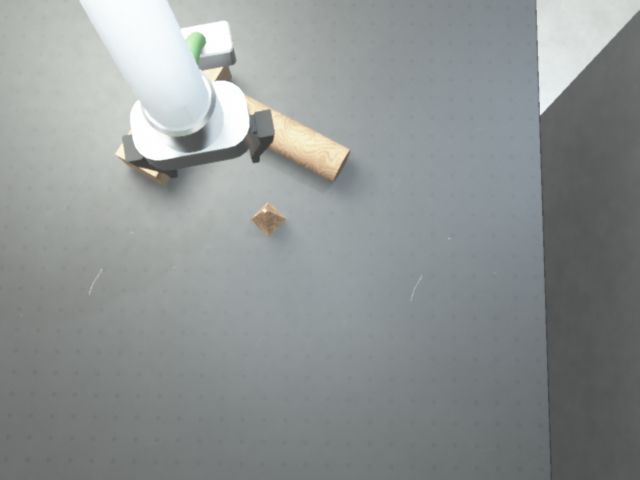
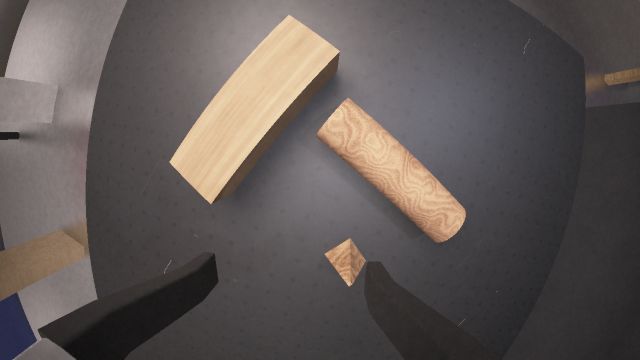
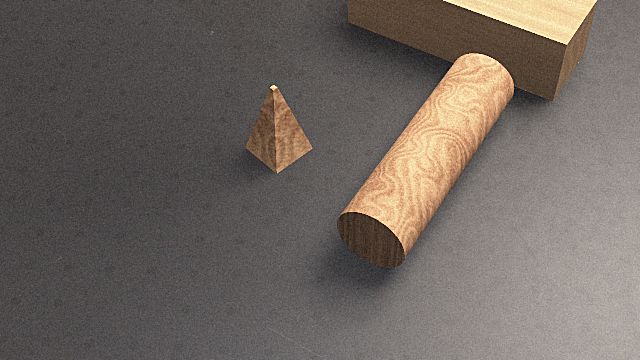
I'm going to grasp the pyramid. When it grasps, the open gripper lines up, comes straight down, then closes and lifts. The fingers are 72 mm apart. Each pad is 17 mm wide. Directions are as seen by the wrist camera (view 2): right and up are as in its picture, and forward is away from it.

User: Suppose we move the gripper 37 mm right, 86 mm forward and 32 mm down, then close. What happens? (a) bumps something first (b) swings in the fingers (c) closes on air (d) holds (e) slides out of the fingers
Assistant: d
